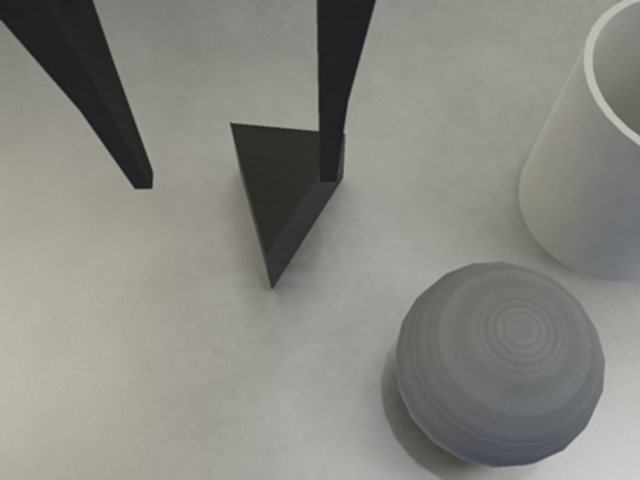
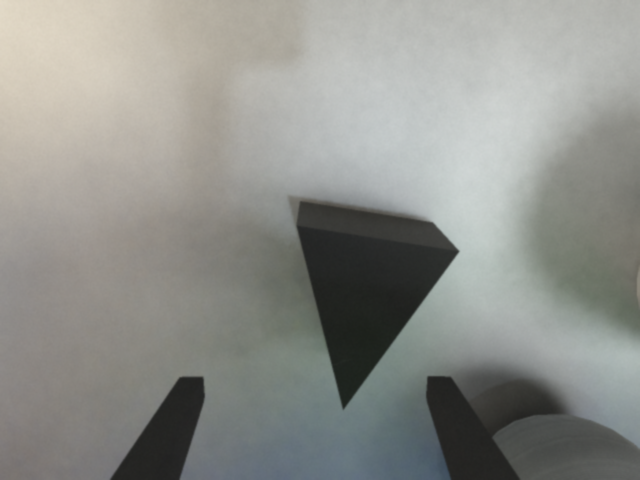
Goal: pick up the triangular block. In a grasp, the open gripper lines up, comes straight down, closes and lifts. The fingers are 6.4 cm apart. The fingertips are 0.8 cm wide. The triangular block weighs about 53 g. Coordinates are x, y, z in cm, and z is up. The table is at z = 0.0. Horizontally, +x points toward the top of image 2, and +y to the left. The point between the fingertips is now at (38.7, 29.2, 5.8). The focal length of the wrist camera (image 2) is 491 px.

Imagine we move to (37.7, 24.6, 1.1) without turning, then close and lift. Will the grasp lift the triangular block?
No.
